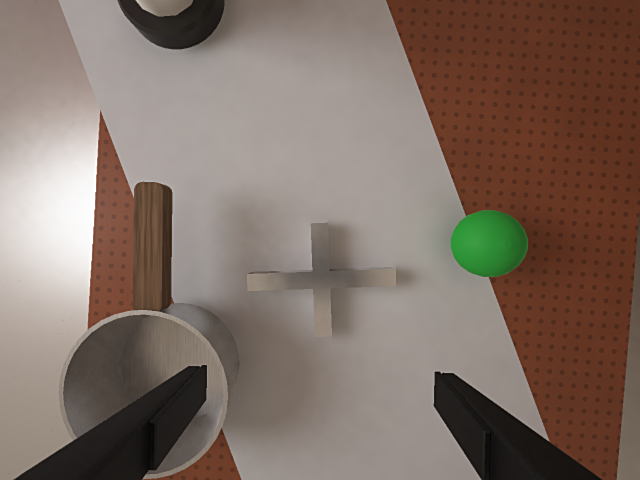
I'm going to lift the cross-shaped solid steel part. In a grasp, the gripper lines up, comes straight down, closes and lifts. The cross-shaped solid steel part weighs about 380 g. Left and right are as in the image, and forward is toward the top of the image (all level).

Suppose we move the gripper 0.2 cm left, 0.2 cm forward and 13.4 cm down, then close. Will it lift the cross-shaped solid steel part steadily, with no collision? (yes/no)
yes

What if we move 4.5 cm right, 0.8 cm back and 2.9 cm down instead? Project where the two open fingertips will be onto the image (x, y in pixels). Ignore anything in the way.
[308, 371] and [495, 376]

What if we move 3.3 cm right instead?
[278, 382] and [506, 388]

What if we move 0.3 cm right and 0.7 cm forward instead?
[213, 368] and [440, 374]

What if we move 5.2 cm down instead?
[239, 341] and [402, 345]
